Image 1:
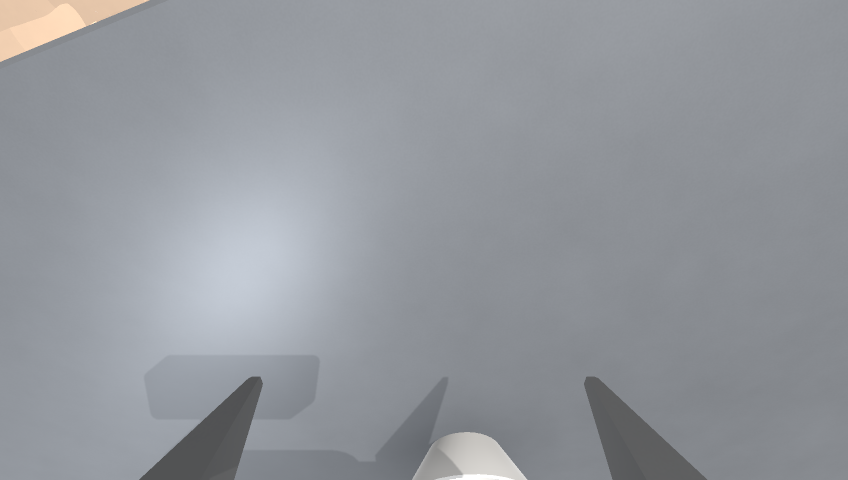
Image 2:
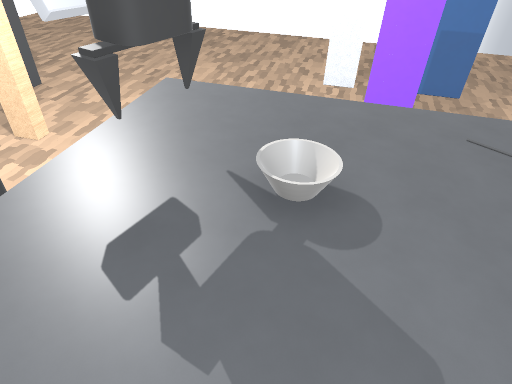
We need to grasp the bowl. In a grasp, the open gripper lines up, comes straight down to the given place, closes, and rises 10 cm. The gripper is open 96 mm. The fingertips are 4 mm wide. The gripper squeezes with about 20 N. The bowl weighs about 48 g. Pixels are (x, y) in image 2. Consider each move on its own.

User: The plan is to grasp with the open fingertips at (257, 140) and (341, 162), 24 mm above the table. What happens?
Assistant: It slips out as the fingers close.

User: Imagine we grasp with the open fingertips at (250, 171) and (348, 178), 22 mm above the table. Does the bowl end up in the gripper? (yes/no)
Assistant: yes

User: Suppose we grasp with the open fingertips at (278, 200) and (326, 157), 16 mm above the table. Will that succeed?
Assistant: Yes

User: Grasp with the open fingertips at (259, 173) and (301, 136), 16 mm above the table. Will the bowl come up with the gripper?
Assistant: No.

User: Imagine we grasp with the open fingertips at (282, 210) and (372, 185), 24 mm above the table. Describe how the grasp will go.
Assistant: The fingers miss it, and close on air.

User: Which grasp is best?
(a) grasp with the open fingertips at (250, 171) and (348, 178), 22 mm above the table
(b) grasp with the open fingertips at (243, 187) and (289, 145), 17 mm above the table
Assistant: (a)
